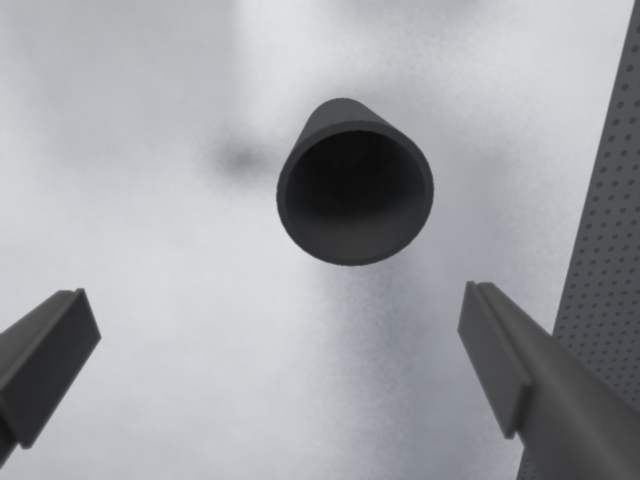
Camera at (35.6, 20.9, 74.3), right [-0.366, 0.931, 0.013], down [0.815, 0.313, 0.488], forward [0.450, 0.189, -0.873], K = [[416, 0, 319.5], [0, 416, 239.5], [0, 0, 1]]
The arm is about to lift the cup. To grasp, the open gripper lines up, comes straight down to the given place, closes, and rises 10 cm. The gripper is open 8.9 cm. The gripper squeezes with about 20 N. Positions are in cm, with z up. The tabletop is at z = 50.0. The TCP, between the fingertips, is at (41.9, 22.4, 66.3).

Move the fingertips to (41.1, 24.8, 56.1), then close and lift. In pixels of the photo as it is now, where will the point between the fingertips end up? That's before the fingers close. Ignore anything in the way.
(350, 170)

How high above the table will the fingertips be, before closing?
6.1 cm

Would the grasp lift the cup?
Yes

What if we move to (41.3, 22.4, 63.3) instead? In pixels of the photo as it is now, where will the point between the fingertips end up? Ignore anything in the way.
(292, 228)

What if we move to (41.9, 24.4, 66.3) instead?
(352, 331)

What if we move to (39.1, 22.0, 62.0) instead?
(306, 145)

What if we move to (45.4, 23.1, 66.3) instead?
(261, 407)
